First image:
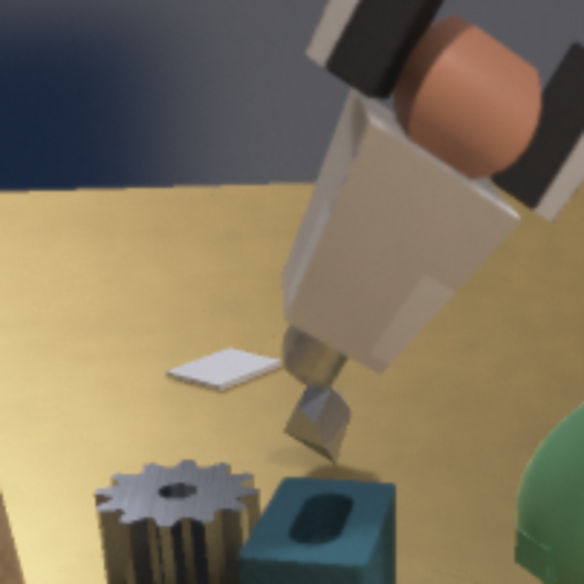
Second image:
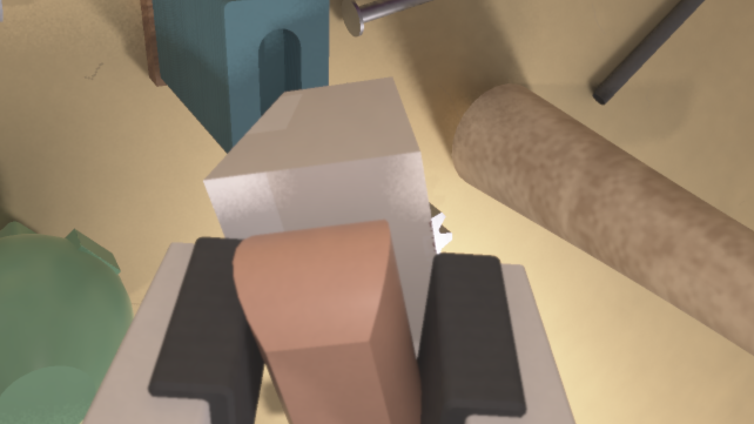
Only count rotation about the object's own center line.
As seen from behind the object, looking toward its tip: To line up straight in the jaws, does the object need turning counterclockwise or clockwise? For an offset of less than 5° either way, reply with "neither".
Clockwise

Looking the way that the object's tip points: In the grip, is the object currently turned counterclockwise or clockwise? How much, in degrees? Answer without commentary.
Counterclockwise, 14°
